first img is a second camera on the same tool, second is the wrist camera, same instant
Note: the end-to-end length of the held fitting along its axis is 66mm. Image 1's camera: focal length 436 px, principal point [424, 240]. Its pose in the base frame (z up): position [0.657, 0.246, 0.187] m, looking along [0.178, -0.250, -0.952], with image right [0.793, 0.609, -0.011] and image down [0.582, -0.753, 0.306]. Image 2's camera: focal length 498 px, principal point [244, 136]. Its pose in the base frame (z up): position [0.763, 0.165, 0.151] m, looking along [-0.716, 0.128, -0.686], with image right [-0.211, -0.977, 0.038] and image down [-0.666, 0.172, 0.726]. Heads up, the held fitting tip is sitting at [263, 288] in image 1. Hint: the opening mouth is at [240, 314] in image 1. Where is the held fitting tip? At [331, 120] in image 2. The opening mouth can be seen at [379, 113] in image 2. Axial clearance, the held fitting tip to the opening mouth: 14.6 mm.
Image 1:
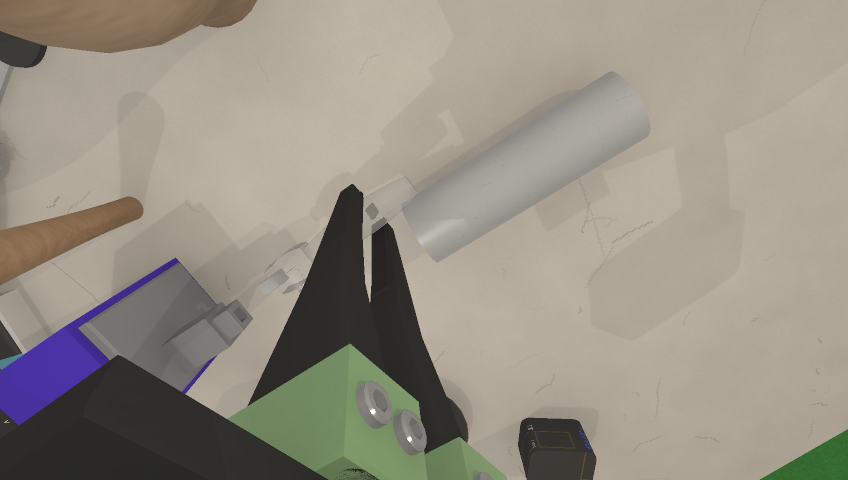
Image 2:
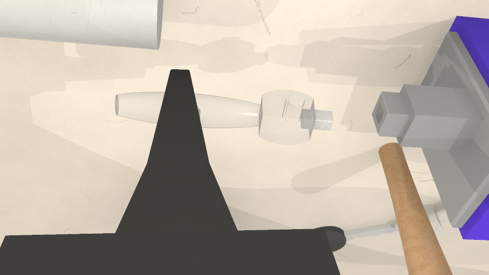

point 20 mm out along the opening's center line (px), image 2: [317, 109]
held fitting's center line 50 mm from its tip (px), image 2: [170, 108]
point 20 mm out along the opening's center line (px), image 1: [282, 288]
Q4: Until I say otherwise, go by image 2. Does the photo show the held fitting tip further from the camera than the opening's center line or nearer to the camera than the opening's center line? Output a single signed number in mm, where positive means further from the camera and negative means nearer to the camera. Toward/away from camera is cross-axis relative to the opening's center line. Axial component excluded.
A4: +1.8
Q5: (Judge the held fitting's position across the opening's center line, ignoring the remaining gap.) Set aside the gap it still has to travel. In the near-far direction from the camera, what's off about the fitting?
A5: It's too far from the camera.
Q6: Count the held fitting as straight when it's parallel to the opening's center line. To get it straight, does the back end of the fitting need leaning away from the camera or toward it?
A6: Toward the camera
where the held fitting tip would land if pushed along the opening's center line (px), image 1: [233, 308]
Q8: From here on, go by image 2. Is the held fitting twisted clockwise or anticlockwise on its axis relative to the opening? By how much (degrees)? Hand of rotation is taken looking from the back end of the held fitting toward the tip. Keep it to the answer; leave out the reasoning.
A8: clockwise, 3°
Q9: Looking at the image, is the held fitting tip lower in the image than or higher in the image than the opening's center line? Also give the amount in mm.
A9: lower, 3.2 mm
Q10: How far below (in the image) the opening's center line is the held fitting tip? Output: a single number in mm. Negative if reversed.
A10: +3.2
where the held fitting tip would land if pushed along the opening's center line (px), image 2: [376, 123]
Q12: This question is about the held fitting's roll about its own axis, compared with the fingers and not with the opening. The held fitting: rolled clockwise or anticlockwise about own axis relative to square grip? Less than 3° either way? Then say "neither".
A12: clockwise
